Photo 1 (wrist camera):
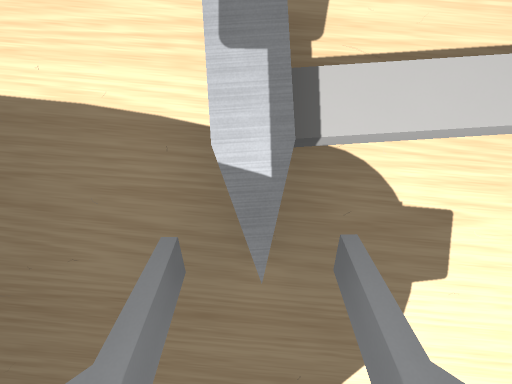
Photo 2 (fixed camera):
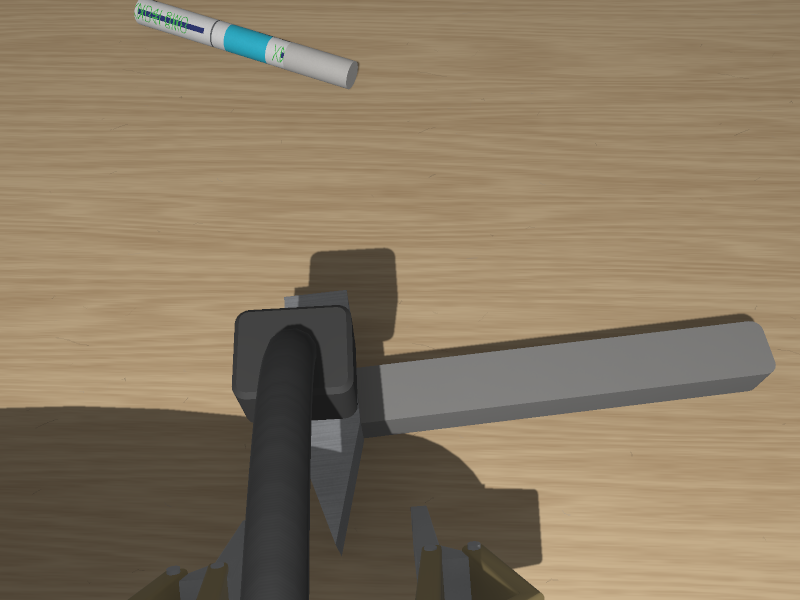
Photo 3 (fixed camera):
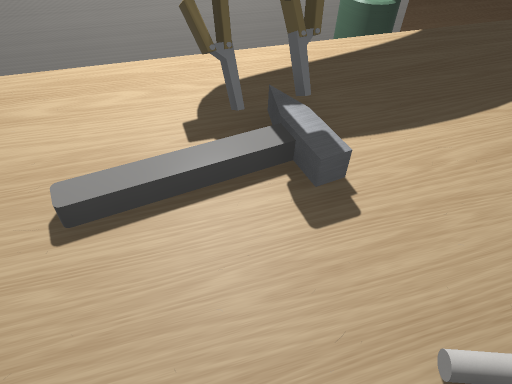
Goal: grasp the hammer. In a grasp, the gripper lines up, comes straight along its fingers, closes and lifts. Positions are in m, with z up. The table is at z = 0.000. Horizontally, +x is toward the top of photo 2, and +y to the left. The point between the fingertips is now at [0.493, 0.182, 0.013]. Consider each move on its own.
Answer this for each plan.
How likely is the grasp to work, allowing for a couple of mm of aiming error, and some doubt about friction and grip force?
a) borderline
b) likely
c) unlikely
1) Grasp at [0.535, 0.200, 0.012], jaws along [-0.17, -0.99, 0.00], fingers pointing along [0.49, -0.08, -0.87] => b
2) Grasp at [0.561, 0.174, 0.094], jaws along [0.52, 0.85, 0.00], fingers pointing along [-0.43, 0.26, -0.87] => c
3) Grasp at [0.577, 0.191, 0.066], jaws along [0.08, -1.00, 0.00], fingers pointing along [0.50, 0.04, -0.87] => c
